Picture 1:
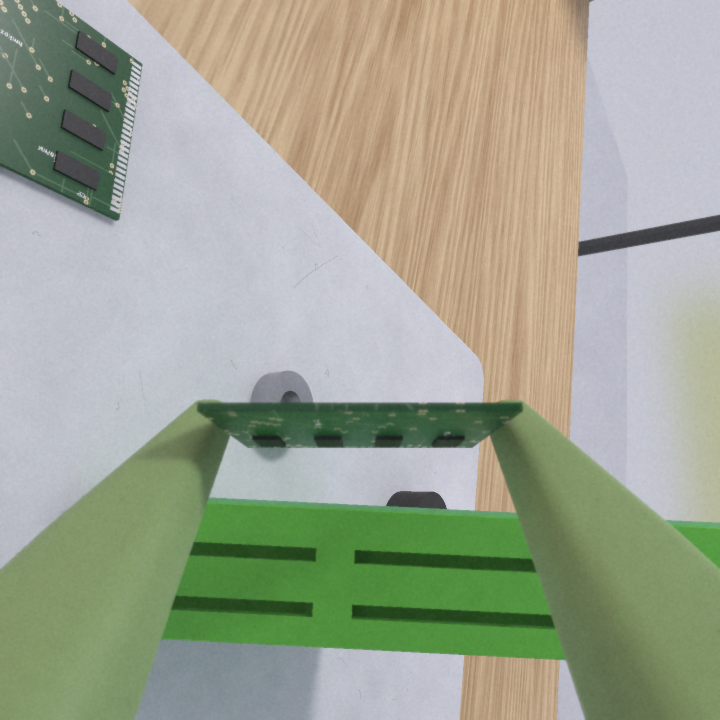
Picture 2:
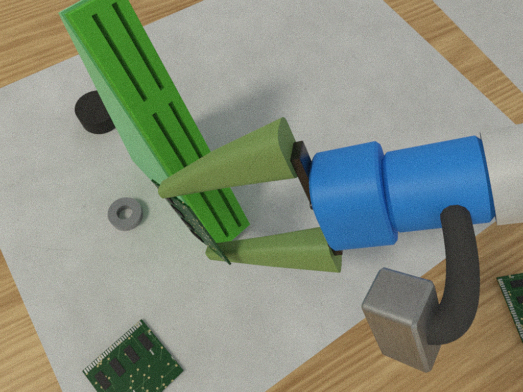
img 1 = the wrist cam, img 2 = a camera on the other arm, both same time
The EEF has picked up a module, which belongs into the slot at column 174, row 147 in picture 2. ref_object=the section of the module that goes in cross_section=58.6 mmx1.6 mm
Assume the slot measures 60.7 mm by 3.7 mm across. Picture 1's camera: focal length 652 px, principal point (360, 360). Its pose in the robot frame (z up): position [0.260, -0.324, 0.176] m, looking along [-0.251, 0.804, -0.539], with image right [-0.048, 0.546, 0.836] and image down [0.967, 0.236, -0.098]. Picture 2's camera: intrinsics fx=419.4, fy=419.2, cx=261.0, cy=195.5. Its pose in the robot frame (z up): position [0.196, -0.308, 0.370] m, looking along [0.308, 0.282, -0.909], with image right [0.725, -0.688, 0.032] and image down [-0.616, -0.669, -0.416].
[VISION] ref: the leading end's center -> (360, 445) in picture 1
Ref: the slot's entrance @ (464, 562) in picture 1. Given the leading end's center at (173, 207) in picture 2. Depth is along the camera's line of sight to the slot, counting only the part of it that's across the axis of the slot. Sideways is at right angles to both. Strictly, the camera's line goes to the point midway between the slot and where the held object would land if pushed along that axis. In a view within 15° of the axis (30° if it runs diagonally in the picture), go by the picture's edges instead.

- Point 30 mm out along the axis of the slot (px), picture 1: (484, 568)
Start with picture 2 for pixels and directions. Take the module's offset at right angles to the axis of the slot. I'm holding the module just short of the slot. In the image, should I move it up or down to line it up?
up
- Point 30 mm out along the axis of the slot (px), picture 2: (193, 158)
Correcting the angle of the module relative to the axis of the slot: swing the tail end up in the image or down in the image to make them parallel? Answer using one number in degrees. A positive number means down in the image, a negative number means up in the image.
0
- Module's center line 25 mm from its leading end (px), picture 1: (360, 431)
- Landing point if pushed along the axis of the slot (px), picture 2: (163, 199)
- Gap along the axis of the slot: 17 mm
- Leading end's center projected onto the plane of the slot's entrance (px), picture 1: (360, 452)
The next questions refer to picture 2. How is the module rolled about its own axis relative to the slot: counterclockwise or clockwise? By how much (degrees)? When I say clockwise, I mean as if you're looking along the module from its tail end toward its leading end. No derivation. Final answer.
3° counterclockwise
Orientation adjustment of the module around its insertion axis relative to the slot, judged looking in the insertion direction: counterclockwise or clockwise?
clockwise
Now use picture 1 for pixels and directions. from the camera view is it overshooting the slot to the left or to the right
to the left
